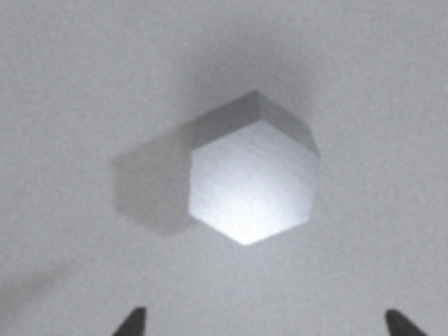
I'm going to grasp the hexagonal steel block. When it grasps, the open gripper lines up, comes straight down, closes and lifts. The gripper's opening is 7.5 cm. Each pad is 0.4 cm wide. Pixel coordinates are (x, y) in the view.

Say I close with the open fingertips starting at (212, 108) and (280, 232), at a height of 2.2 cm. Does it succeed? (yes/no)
yes
